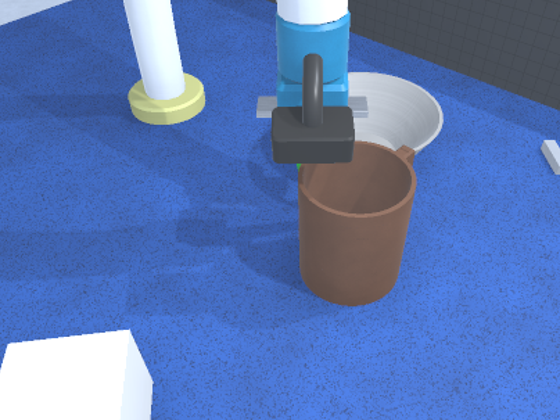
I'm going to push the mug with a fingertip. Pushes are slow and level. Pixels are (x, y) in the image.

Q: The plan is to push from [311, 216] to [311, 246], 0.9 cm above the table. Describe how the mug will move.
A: It slides, and turns counterclockwise by about 20° (seen from above).

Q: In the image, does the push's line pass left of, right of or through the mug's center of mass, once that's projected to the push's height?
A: Left of it

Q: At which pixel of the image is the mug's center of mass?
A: [356, 227]
